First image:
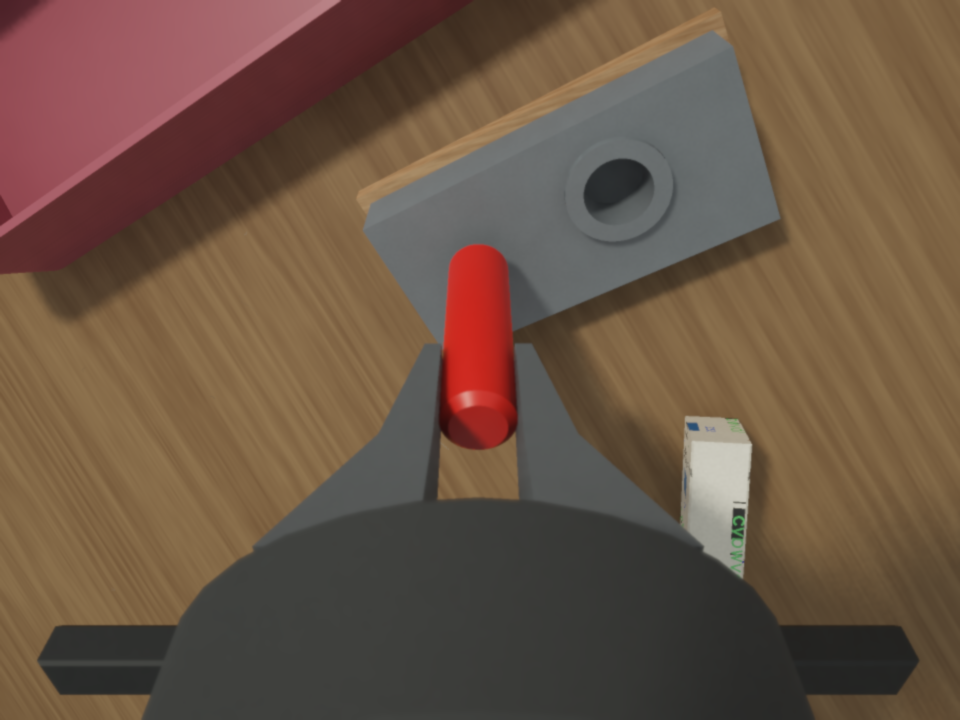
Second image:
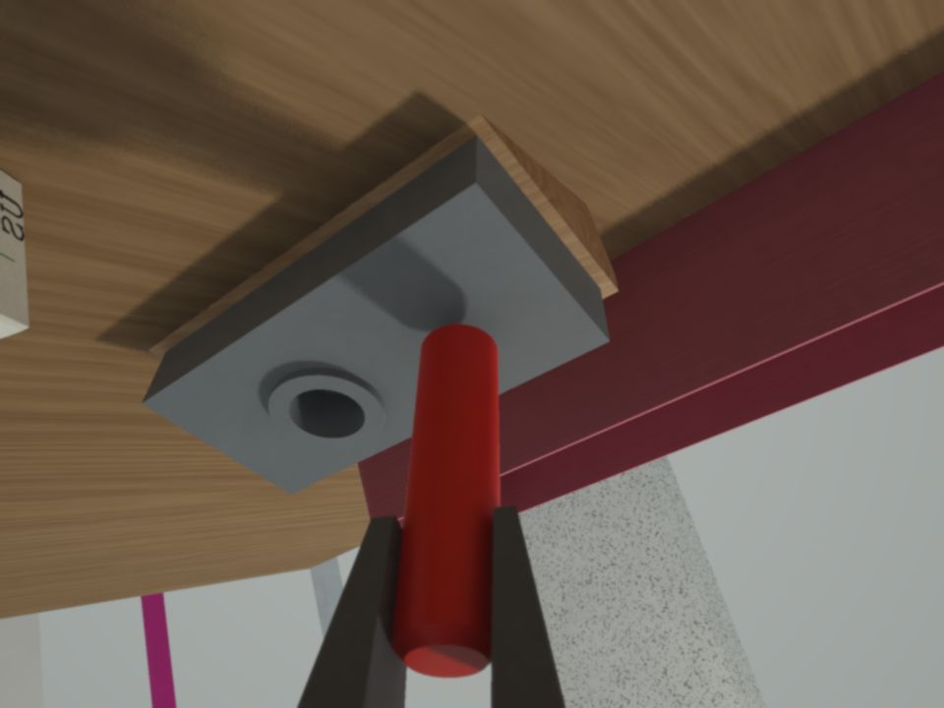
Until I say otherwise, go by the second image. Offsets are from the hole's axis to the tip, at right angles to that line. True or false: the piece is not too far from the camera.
True
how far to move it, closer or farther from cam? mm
farther, 31 mm
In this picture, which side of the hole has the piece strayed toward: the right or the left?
It has strayed toward the right.
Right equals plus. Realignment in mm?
-26 mm
